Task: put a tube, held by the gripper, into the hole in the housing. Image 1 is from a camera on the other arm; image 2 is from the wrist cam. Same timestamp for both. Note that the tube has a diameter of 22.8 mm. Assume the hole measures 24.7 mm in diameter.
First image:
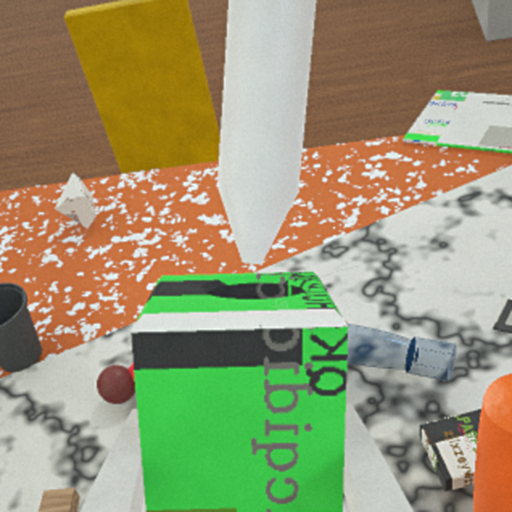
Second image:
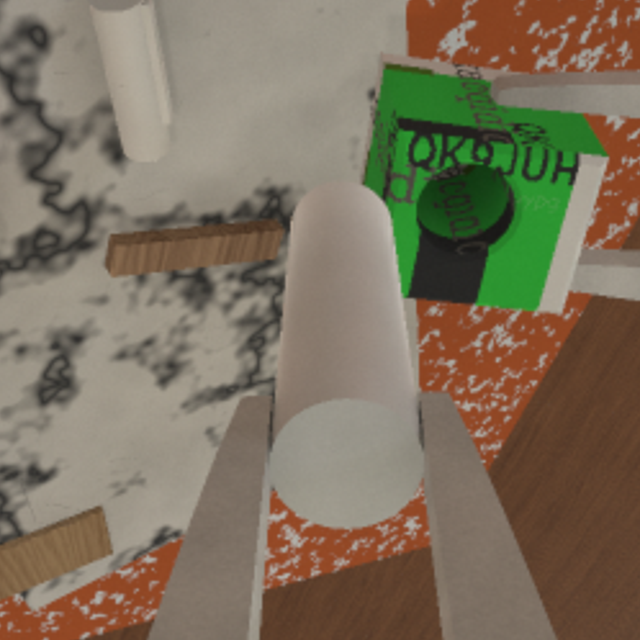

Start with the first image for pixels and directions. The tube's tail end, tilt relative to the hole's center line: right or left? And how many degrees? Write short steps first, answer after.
Tip at (252, 262)
50 mm back along its center line: (266, 76)
If it were straight, that would be at (248, 74)
The difference has a component of 18.3 px right
At about 3.74 px/mm, that's 18.3 / 3.74 = 4.9 mm
Its tail end leans asin(4.9 / 50) = 6° that way, so its tip points left
Answer: right, 6 degrees

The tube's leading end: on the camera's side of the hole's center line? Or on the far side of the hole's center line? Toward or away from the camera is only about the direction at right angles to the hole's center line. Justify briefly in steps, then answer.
The first image: tip at (252, 262), hole at (256, 286)
The second image: tip at (340, 199), hole at (466, 212)
Let g be the gap along the axis, d the offset away from the first image's camera, and s the offset to the right in the first image
s ≈ -0.9 mm
In the first image it looks 7.0 mm out along the axis: 0.98 g + 0.21 d = 7.0
In the second image it looks -27.5 mm across the axis (right is positive): -0.87 d + 0.49 s = -27.5
Solving: g = 0.5 mm, d = 31.1 mm
Answer: far side

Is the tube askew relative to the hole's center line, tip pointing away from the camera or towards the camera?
towards

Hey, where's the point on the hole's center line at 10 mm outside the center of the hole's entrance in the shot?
(255, 246)

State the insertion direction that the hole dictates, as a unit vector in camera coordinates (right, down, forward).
[0.02, 0.94, 0.35]

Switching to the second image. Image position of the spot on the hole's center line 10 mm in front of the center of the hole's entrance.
(472, 231)

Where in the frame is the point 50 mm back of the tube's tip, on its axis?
(342, 283)

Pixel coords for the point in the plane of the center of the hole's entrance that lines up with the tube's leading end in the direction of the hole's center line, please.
(340, 198)

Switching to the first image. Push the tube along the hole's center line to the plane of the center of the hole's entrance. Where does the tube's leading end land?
(252, 264)

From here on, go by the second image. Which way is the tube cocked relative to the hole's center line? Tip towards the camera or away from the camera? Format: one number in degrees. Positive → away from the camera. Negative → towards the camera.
7

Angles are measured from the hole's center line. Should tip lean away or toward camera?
toward
